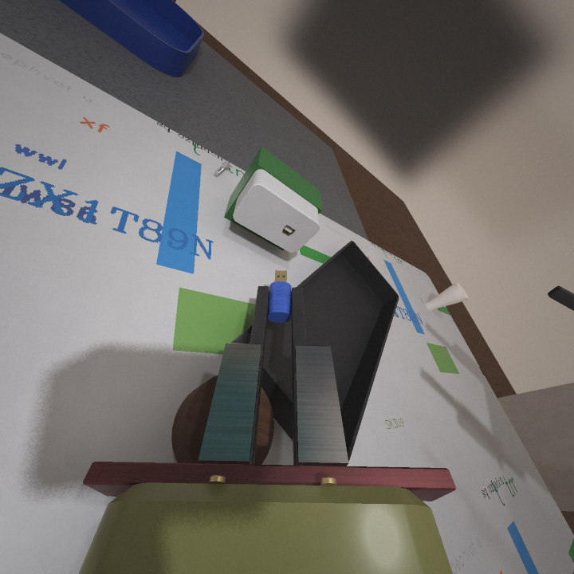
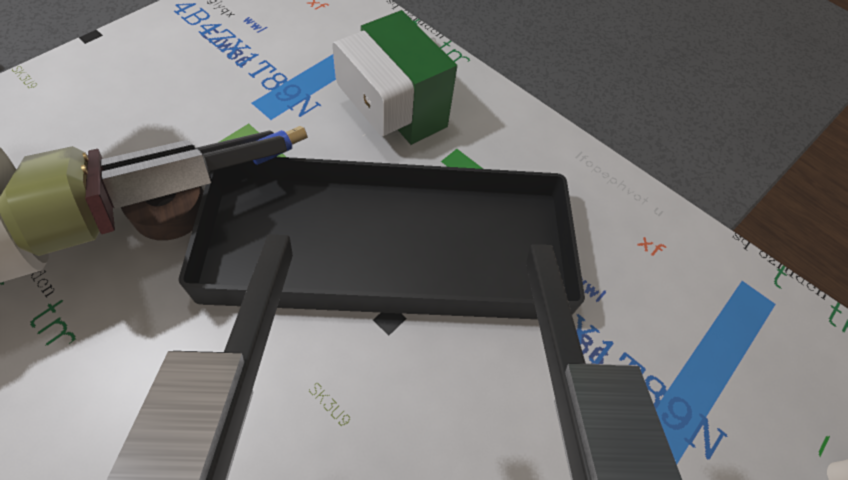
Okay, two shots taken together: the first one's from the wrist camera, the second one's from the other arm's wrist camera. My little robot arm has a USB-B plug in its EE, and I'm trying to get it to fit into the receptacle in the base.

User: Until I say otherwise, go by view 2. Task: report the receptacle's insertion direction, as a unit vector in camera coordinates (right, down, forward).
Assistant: [0.81, -0.47, 0.34]
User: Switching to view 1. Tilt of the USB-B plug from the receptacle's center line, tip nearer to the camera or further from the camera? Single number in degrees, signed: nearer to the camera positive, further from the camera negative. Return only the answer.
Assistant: 0
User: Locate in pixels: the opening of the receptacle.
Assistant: [288, 230]
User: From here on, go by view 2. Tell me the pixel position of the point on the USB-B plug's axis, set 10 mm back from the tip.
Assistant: [290, 138]
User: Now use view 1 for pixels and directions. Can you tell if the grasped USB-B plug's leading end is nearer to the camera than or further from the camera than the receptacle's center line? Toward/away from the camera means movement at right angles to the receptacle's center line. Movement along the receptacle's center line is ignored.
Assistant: further
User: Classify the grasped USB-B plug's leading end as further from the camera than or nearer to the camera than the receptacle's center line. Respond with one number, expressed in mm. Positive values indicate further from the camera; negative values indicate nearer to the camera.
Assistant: 2.5
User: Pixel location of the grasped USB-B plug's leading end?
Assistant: [281, 273]
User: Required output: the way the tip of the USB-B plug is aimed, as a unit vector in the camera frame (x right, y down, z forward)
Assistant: [0.01, -0.77, 0.64]
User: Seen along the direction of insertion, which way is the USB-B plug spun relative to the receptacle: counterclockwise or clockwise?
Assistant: It's spun counterclockwise.
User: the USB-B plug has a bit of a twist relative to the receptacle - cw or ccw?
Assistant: ccw
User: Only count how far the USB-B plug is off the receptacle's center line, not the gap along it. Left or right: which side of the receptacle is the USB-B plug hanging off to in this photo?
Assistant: left
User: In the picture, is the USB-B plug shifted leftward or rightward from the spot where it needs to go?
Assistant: It's shifted leftward.
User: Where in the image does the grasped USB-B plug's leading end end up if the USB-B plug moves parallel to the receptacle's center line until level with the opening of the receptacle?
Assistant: [282, 233]
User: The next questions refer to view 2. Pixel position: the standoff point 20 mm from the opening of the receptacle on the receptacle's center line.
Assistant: [340, 113]
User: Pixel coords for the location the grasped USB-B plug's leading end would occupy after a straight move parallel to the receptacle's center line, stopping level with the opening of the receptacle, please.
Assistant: [365, 104]
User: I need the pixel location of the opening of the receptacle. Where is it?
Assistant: [367, 101]
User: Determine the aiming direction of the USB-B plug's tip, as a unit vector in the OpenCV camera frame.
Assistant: [0.81, -0.47, 0.34]
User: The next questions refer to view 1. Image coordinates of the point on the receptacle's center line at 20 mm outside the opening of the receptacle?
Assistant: [287, 247]
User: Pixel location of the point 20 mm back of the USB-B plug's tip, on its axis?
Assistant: [280, 296]
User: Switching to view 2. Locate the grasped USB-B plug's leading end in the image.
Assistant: [304, 131]
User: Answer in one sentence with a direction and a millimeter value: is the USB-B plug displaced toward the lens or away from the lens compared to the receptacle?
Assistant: It is displaced 5.0 mm away from the lens.
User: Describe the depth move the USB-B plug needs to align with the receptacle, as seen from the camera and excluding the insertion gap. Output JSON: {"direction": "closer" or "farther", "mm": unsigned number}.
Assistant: {"direction": "closer", "mm": 5.0}
